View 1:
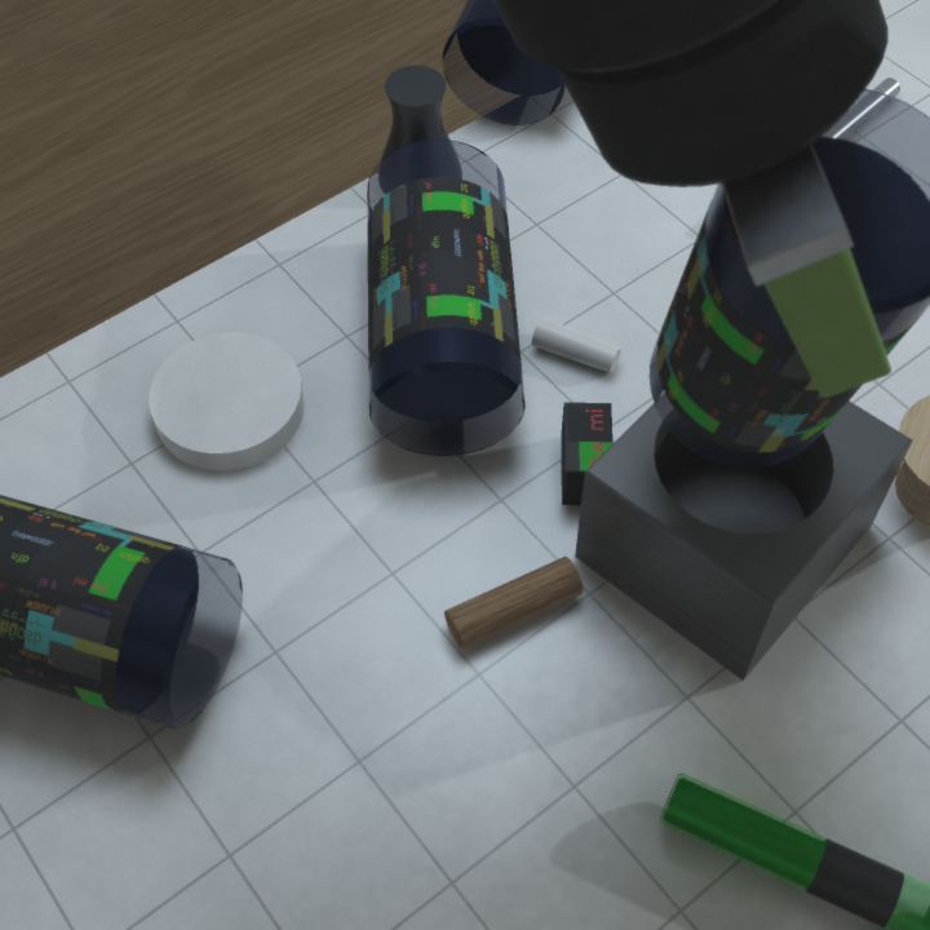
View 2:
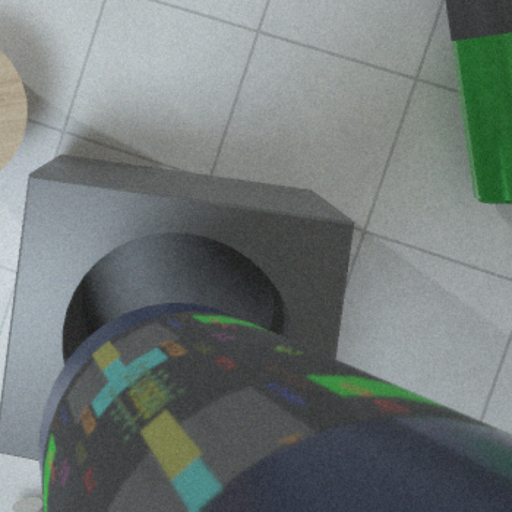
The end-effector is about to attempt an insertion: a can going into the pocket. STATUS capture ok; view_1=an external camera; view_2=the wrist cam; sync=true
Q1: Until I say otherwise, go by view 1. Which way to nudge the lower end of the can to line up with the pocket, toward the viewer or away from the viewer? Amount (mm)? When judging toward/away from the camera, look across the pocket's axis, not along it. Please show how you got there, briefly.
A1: View 1: leading end at [740, 381], pocket at [743, 457]
View 2: leading end at [177, 445], pocket at [176, 348]
Let g be the gap along the axis, d the offset away from view 1's camera, and s the offset to the right in view 1
s ≈ -7.2 mm
In view 1 it looks 22.3 mm out along the axis: 0.58 g + 0.81 d + 0.01 s = 22.3
In view 2 it looks -0.2 mm across the axis (right is positive): -0.97 d - 0.24 s = -0.2
Solving: g = 35.8 mm, d = 2.0 mm
Answer: 2.0 mm toward
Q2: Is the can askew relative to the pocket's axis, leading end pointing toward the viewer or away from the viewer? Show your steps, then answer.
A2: Leading end at [740, 381]
50 mm back along its center line: [780, 314]
If it were straight, that would be at [770, 271]
The difference has a component of 34.9 px toward the viewer
At about 2.73 px/mm, that's 34.9 / 2.73 = 12.8 mm
Its back end leans asin(12.8 / 50) = 15° that way, so its leading end points away from the viewer
Answer: Away
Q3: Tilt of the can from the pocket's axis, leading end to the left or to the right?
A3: Left
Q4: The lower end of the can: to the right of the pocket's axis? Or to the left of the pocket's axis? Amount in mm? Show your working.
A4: Leading end at [740, 381], pocket at [743, 457]
Gap along the axis ≈ 35.5 mm
Pushed straight in, it lands at [723, 446]
Its miss has a component of 22.2 px to the left
Scale that way ≈ 3.08 px/mm
Offset = 22.2 / 3.08 = 7.2 mm
Answer: 7.2 mm left
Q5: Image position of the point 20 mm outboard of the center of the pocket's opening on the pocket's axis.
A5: [753, 422]
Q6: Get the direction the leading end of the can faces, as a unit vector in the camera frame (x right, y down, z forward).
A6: [-0.01, 0.30, 0.95]
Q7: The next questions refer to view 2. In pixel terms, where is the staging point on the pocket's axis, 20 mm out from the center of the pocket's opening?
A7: [177, 379]
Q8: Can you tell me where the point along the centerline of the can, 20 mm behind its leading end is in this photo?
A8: [202, 479]
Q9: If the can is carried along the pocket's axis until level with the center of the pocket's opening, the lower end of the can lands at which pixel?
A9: [176, 378]
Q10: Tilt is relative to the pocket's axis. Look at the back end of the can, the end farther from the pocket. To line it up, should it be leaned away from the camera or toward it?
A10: Away
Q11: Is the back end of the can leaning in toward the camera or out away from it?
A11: toward
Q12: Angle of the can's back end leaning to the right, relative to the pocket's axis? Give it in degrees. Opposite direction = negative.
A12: 13
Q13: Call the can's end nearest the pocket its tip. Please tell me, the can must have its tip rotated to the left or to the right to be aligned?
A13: To the right.
